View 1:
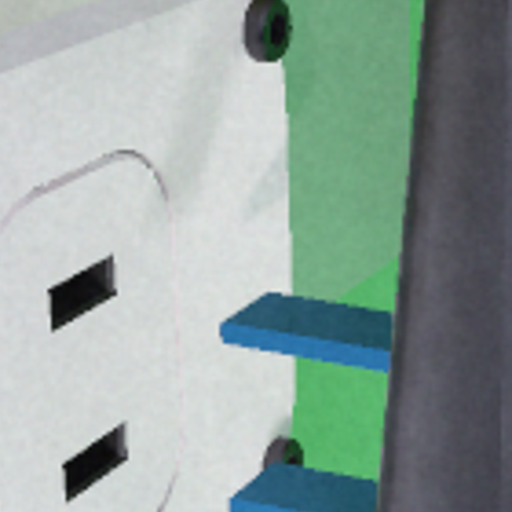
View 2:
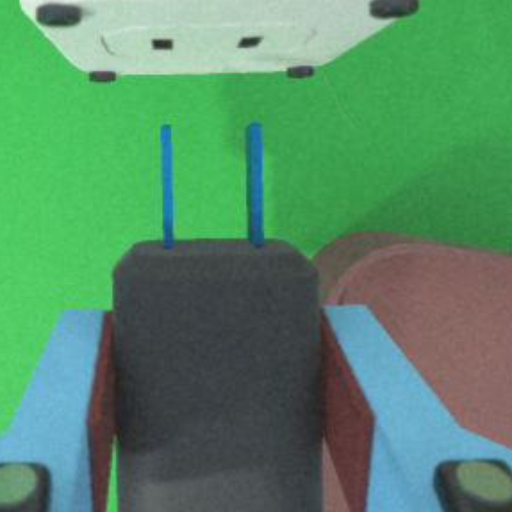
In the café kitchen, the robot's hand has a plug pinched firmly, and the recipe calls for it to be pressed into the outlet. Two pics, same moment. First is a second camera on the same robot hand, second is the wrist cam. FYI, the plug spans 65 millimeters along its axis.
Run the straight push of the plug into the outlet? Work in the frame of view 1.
Yes. It's lined up and straight, so slide it straight in.
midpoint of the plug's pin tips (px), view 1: [244, 403]
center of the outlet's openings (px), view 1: [89, 378]
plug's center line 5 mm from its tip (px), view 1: [311, 416]
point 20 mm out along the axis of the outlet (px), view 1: [354, 427]
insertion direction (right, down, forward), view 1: [-0.96, -0.17, 0.24]
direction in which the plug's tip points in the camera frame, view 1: [-0.96, -0.17, 0.24]
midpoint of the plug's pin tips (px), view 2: [209, 124]
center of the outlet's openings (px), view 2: [206, 43]
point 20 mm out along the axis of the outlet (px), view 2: [208, 180]
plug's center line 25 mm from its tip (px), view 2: [212, 294]
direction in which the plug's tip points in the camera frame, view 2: [-0.02, -1.00, -0.01]
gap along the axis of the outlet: 11.9 mm
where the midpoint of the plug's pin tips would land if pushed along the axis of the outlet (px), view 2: [207, 43]
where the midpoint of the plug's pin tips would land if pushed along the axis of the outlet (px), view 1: [89, 375]
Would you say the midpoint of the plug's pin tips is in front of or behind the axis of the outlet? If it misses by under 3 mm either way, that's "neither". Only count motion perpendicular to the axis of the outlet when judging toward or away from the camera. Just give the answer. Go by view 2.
neither
